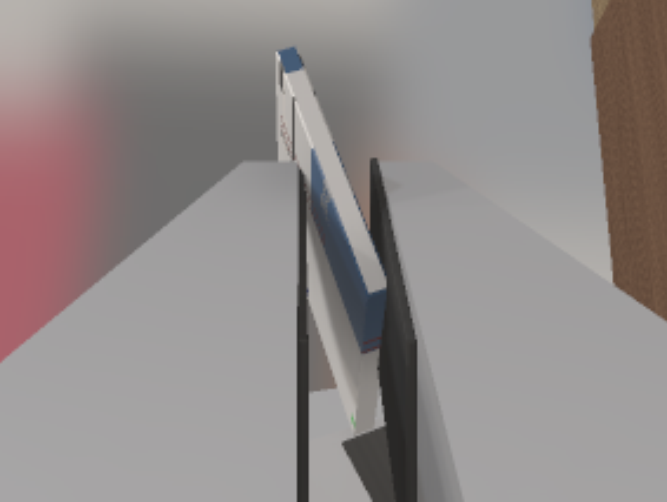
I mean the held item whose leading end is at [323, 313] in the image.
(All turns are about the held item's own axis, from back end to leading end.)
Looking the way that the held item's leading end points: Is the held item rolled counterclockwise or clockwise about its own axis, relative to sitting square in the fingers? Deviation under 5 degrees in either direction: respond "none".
Counterclockwise
